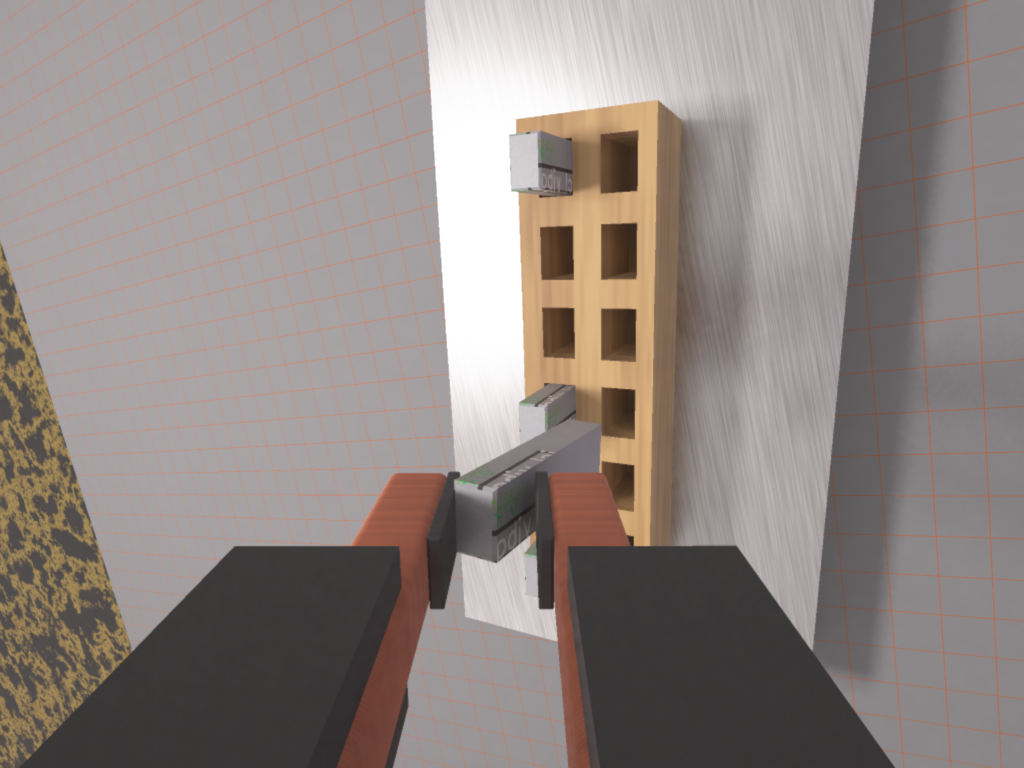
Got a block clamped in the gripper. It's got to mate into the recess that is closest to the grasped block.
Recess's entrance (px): [618, 413]
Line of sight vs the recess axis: 23 degrees
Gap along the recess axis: 32 mm
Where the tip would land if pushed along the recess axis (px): [618, 413]
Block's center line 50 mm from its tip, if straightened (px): [497, 535]
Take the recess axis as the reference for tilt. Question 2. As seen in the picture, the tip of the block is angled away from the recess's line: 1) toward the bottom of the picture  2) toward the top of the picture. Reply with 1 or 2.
1
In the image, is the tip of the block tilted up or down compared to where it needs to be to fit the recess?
down
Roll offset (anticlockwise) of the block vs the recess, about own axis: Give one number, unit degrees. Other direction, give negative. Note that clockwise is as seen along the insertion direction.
-1
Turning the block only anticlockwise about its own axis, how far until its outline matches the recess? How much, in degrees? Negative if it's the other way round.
1
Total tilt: 5 degrees
